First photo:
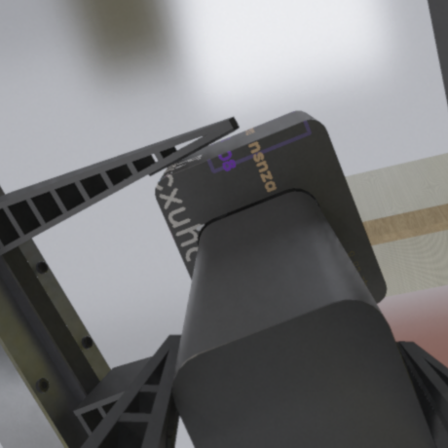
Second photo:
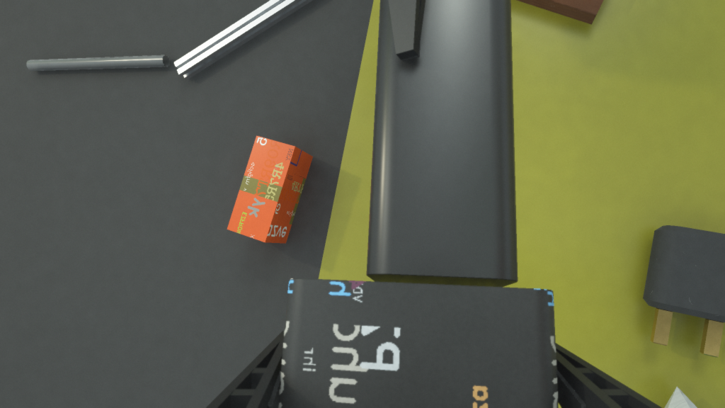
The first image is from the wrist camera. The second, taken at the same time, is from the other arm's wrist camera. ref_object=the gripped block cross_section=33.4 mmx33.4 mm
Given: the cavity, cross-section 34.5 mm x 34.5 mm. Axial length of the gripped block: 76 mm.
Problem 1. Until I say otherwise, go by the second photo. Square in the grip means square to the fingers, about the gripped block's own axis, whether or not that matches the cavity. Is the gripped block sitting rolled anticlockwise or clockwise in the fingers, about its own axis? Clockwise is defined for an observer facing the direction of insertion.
Anticlockwise
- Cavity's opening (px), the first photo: [272, 261]
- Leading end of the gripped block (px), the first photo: [273, 264]
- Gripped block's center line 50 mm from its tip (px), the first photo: [290, 348]
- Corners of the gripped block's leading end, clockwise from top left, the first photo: [191, 230], [309, 184], [354, 297], [239, 340]
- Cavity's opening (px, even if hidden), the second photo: [438, 290]
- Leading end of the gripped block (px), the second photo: [438, 282]
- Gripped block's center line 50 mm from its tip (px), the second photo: [441, 95]
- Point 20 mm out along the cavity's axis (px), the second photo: [439, 210]
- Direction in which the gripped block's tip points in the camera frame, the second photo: [-0.05, 0.97, -0.23]
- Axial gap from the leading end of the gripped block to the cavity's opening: 2.0 mm
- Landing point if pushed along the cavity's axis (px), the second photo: [438, 290]
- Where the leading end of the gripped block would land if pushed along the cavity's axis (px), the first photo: [273, 261]
